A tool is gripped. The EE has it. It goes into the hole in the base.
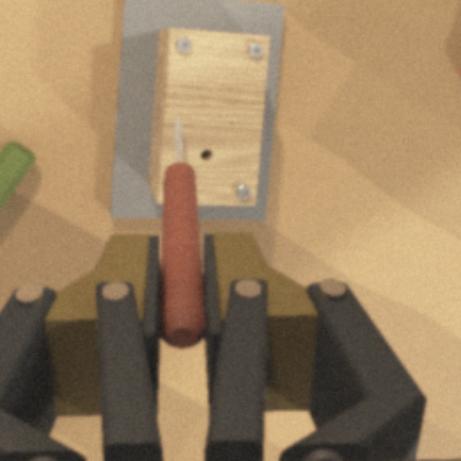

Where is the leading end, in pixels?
(178, 117)

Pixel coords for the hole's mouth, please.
(206, 155)

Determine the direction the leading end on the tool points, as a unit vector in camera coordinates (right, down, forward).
[-0.03, -0.37, 0.93]

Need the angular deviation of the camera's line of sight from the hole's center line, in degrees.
16°

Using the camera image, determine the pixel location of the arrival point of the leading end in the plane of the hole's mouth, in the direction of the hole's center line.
(177, 116)

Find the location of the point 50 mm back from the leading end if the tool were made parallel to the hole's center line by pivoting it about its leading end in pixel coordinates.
(207, 142)

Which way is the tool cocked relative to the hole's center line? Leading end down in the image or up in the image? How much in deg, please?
Up, 16°

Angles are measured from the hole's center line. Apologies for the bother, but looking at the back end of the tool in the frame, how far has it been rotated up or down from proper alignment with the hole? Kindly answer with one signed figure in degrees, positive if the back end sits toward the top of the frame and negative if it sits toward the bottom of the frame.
-16°

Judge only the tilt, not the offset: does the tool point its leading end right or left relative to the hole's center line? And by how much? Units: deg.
Right, 8°

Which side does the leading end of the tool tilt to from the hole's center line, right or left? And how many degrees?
Right, 8°

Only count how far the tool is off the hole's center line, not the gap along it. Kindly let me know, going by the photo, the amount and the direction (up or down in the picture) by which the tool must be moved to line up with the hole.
Down, 15 mm

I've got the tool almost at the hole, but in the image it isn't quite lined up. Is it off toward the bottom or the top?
top

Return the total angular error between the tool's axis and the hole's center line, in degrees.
18°
